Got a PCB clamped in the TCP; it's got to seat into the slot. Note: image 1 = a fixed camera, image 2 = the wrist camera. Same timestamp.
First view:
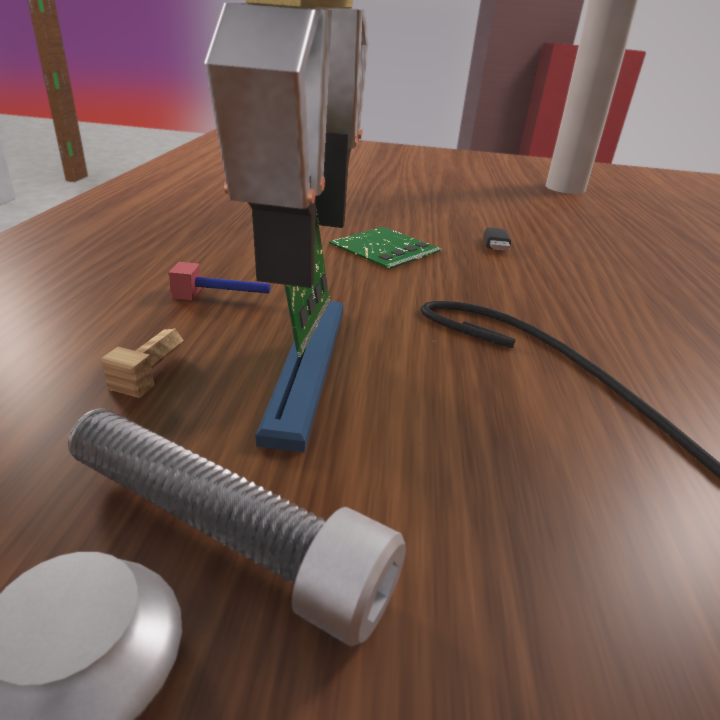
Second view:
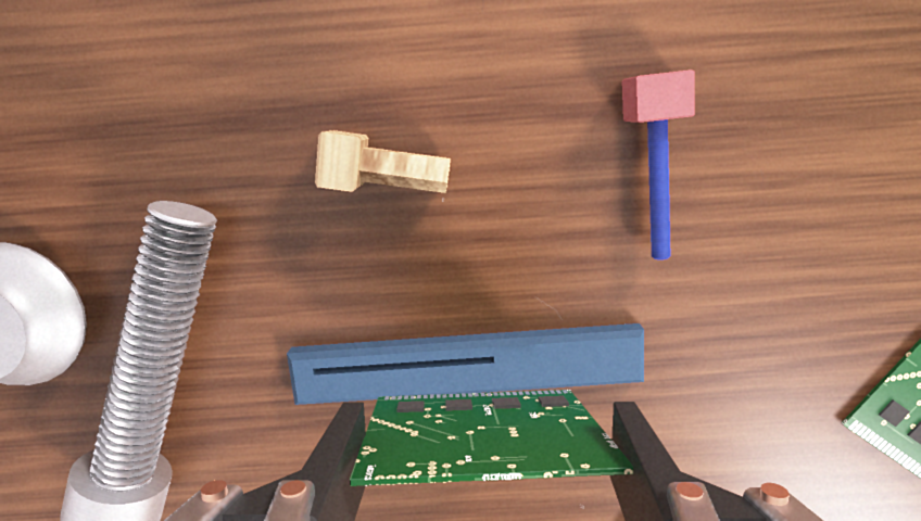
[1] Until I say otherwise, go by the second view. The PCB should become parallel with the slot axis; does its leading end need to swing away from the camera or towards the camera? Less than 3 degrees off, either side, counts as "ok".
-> Towards

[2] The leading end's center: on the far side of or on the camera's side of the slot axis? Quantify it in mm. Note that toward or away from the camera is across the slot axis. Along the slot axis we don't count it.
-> 1.4 mm to the far side

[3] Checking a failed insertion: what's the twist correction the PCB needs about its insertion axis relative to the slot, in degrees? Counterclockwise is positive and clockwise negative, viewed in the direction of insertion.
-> 3°

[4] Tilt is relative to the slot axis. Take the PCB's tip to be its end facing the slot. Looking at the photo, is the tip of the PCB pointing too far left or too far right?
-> It's pointing too far left.
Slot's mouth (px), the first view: (293, 376)
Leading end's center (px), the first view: (315, 326)
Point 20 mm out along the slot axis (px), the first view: (293, 337)
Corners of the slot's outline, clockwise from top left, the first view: (303, 342), (307, 342), (280, 419), (274, 418)
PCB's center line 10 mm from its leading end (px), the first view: (312, 307)
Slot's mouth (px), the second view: (403, 365)
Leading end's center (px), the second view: (474, 395)
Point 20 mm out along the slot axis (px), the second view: (396, 393)
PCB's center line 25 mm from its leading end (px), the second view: (480, 421)
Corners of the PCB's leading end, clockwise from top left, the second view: (381, 396), (566, 389), (566, 394), (381, 401)
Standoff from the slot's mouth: 13.4 mm
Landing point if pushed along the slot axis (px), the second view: (474, 376)
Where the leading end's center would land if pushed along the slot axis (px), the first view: (314, 351)

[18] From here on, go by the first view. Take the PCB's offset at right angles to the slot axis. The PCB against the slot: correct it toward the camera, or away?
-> toward the camera

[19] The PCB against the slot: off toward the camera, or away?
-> away
